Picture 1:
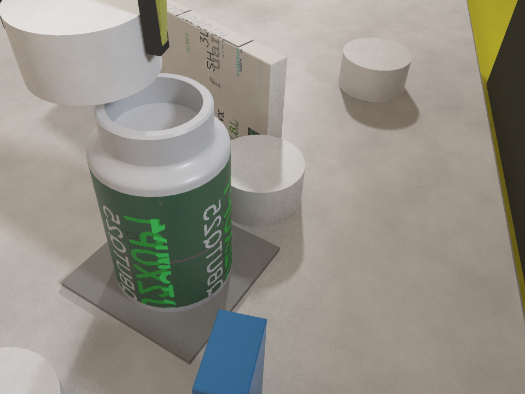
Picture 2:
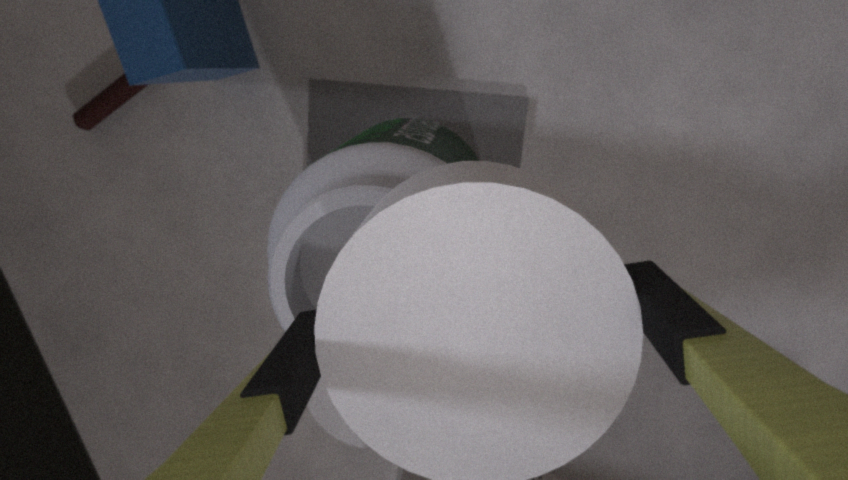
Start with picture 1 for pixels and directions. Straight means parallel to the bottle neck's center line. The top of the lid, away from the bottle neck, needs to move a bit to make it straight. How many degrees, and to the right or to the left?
2° to the right
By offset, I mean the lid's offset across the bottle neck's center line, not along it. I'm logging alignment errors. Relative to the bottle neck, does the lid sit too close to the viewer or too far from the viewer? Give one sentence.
It sits too far from the viewer.
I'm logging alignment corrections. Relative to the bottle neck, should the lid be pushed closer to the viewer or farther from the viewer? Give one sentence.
It should be pushed closer to the viewer.
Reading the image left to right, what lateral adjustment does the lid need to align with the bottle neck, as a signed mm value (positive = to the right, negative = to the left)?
+22.3 mm
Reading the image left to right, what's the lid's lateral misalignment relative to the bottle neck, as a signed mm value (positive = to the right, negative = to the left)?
-22.3 mm
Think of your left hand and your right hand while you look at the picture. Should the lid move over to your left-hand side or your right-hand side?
It should move over to the right-hand side.
